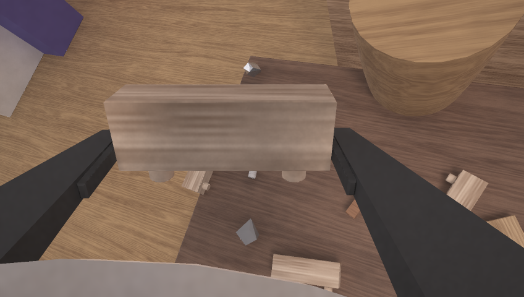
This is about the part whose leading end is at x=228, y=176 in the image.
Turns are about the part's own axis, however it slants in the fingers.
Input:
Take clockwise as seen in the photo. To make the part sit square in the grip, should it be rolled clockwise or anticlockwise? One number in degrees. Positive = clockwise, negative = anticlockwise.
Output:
-2
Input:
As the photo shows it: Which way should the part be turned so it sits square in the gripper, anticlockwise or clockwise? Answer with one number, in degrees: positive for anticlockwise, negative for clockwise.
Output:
2
